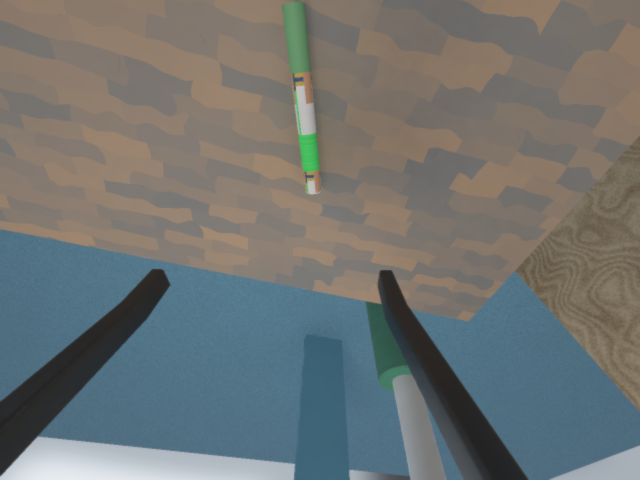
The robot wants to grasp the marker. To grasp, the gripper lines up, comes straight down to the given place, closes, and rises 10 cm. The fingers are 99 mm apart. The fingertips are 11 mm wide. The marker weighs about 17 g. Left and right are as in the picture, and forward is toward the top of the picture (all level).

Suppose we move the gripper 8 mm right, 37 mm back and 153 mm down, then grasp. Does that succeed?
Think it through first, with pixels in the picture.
Open fingertips: (260, 201) and (356, 201)
Their height above the table: 8 mm
Way in: clear.
Between the pads: nothing. They close 6 mm to the side of it.
Answer: No.

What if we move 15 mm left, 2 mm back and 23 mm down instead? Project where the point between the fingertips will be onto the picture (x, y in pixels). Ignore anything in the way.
(251, 252)

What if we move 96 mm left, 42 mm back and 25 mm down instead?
(136, 297)
